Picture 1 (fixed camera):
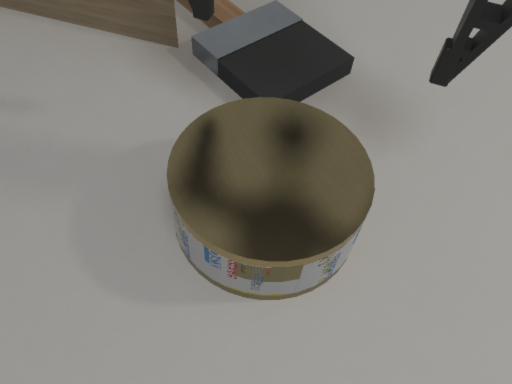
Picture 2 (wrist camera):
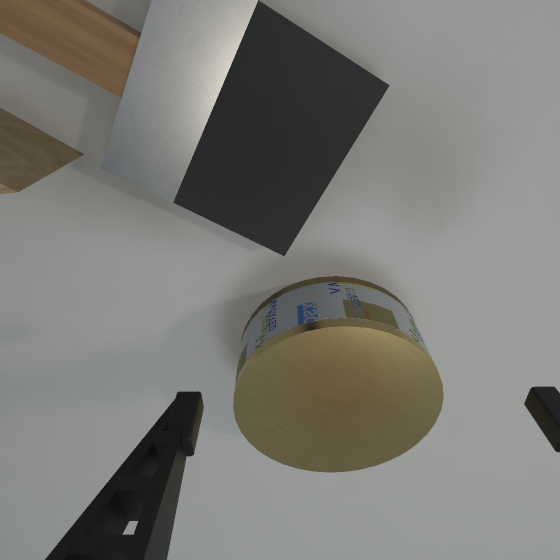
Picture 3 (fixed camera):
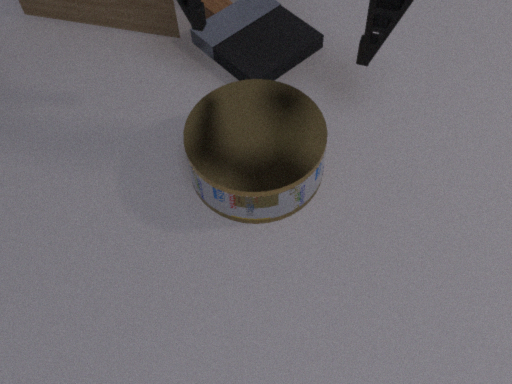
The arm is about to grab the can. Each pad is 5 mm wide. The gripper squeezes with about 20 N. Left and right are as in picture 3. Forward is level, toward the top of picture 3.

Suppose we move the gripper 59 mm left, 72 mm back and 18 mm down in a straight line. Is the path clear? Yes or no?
Yes
